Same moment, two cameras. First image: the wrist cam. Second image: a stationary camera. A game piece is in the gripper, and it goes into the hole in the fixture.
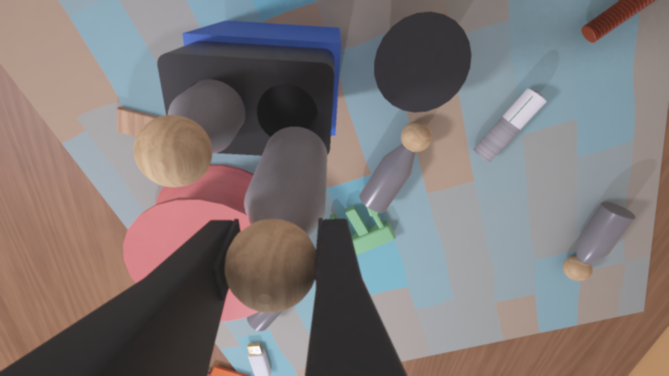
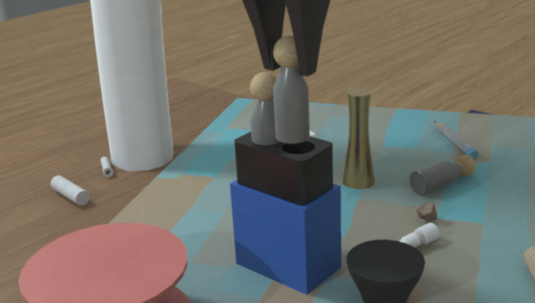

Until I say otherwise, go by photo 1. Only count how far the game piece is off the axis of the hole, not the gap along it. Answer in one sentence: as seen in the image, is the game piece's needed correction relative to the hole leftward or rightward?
Its needed correction is leftward.
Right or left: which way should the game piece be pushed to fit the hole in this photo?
It should be pushed to the left.
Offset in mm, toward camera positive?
-9.4 mm
